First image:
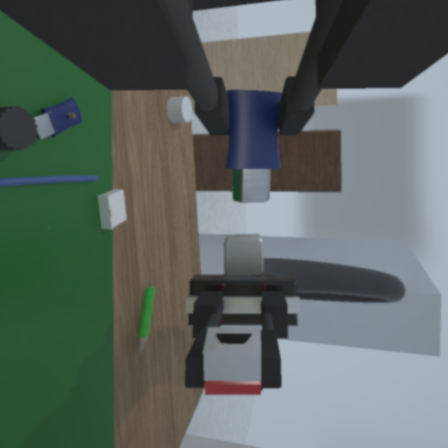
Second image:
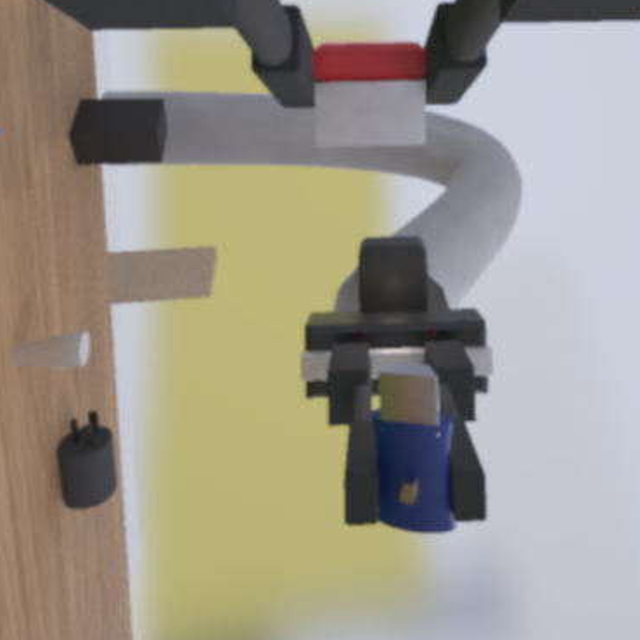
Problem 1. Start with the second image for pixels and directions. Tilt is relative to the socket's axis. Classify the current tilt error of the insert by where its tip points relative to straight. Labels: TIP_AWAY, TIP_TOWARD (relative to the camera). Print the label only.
TIP_AWAY
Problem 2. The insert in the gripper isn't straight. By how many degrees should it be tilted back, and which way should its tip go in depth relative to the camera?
6°, tip toward the camera
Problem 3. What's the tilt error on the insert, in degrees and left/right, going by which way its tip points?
2° left
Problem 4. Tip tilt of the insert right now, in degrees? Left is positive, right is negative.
+2°
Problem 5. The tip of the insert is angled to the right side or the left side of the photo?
It is angled to the left side.
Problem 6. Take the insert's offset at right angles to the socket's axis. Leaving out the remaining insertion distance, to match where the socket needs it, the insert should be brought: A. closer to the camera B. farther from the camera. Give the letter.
A
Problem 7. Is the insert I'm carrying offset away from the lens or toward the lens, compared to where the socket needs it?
It's offset away from the lens.
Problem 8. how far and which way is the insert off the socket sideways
9 mm right
